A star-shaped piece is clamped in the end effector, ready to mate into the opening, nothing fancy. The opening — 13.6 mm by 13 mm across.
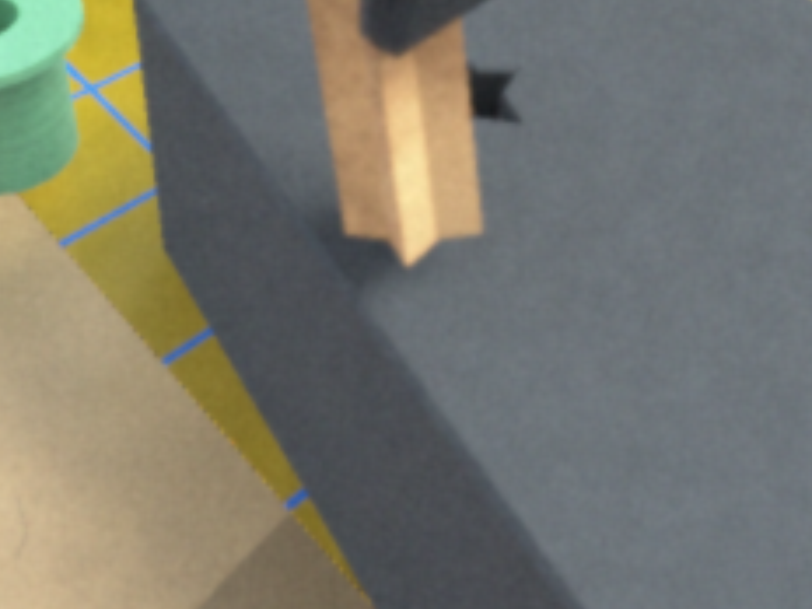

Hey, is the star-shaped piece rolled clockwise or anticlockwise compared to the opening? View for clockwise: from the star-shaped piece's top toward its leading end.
anticlockwise
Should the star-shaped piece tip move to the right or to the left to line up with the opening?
right
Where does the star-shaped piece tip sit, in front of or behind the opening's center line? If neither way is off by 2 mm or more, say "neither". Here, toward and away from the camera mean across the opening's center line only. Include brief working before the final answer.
Leading end at (416, 218), opening at (464, 90)
Gap along the axis ≈ 4.2 mm
Pushed straight in, it lands at (414, 248)
Its miss has a component of 160.8 px toward the viewer
Scale that way ≈ 6.99 px/mm
Offset = 160.8 / 6.99 = 23.0 mm
Answer: in front
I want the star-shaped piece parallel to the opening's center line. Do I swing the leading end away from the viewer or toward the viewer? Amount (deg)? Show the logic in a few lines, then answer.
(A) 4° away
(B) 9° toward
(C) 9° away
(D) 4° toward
If it were straight, the star-shaped piece would be seen about 42° from end-on
It's seen about 51° from end-on
Its top leans 51 - 42 = 9° away from the viewer, so its leading end points toward the viewer
Answer: C
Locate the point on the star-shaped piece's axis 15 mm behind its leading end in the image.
(398, 83)
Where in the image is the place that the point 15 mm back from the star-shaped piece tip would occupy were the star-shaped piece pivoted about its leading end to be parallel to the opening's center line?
(424, 99)
